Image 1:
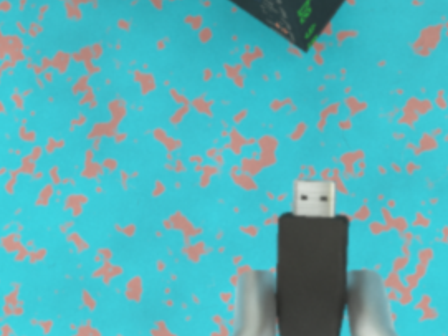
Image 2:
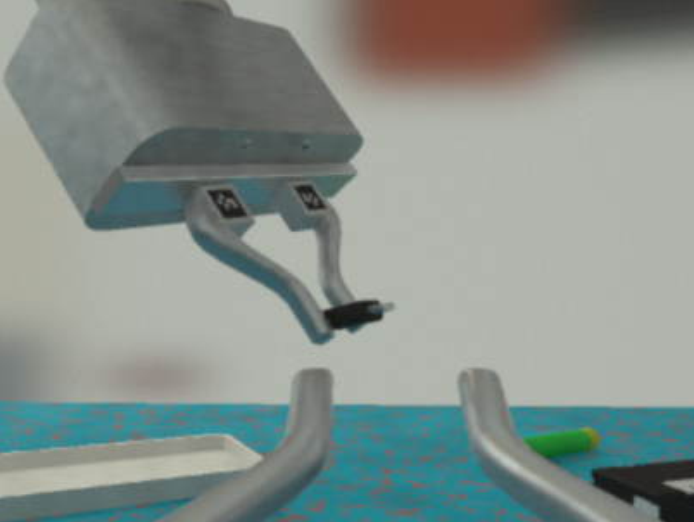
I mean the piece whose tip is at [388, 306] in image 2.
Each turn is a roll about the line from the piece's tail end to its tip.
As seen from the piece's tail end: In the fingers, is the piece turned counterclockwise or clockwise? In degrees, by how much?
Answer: counterclockwise, 9 degrees
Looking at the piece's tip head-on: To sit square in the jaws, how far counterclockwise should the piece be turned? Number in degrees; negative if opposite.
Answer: 9
